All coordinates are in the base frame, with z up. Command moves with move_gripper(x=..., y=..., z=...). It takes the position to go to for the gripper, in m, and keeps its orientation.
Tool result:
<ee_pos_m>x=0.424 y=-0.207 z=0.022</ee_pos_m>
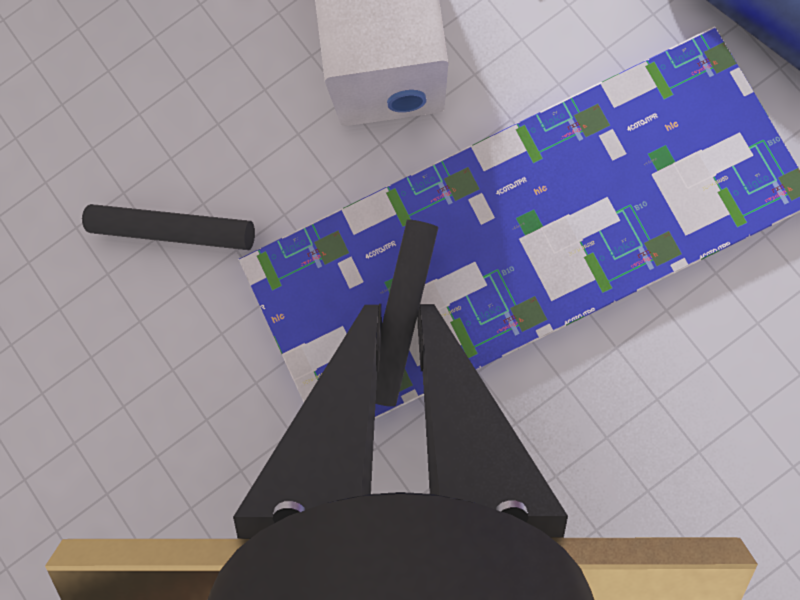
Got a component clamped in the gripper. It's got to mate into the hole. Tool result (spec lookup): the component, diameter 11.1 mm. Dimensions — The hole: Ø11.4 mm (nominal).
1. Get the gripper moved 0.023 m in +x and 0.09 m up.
move_gripper(x=0.447, y=-0.207, z=0.112)
